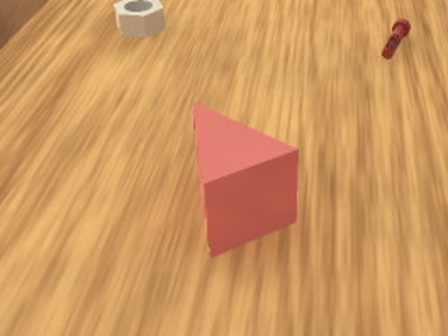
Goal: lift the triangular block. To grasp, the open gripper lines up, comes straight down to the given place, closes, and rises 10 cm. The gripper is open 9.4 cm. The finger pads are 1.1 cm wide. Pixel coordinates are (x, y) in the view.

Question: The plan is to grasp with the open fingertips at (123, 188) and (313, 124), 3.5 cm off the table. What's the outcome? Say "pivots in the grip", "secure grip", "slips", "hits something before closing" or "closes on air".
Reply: secure grip
